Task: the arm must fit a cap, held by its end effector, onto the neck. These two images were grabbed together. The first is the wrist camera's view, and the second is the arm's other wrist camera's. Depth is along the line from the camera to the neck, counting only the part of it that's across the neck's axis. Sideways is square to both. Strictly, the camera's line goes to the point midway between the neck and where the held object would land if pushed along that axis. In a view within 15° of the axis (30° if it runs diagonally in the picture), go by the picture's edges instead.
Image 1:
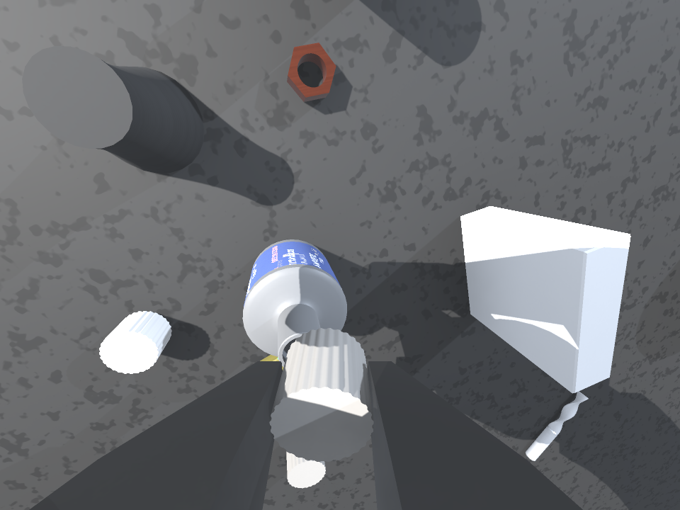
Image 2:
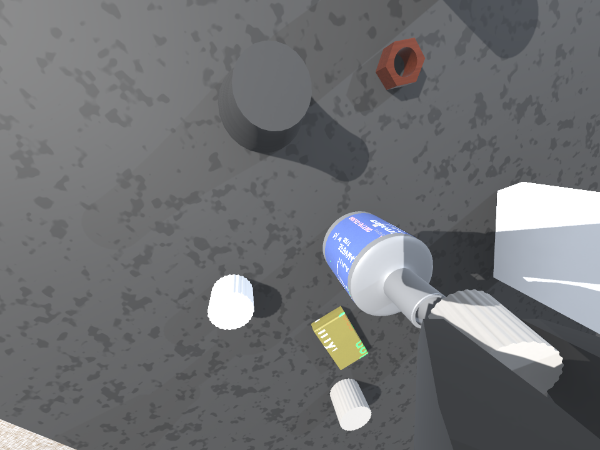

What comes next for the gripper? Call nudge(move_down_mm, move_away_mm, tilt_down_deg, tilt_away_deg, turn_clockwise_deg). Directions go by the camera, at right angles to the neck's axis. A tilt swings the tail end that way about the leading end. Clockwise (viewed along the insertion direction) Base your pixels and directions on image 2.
nudge(4.9, -3.7, -9, 9, 0)
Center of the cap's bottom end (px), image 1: [326, 361]
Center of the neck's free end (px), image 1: [302, 353]
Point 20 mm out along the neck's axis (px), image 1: [310, 411]
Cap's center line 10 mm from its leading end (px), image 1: [324, 390]
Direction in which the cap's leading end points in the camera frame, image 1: [0.00, -0.34, 0.94]
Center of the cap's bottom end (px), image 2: [462, 318]
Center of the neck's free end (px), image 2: [430, 311]
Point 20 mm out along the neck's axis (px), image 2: [487, 363]
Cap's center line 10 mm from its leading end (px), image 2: [485, 344]
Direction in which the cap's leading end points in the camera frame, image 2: [0.00, -0.34, 0.94]
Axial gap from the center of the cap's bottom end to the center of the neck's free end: 6.2 mm
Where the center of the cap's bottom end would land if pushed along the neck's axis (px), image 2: [446, 306]
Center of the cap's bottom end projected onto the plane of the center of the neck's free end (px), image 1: [322, 346]
